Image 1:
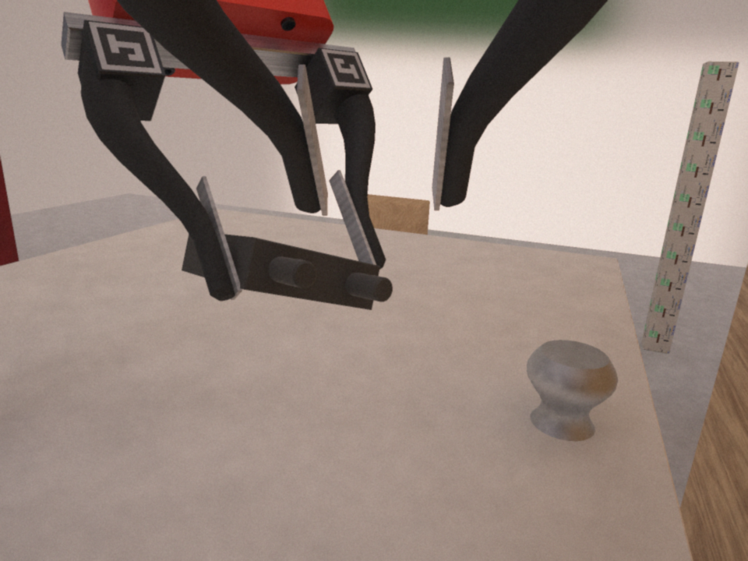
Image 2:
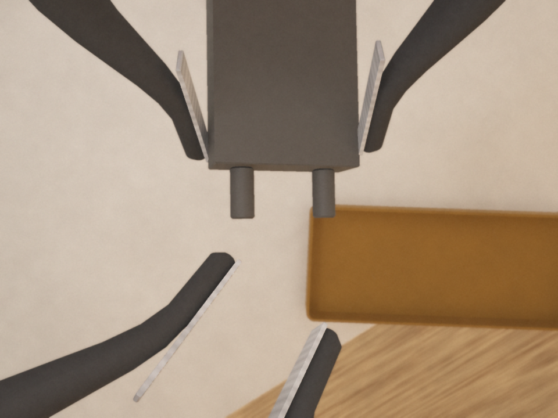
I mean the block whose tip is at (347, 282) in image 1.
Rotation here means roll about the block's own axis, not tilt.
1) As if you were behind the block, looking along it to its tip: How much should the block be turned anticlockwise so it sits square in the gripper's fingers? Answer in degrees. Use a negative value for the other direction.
-18
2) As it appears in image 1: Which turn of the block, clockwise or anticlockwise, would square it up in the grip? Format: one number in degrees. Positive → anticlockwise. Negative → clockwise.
18
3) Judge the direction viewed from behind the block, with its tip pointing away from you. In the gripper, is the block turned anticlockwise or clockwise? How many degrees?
anticlockwise, 18°
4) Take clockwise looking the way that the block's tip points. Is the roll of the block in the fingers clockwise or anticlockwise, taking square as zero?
anticlockwise
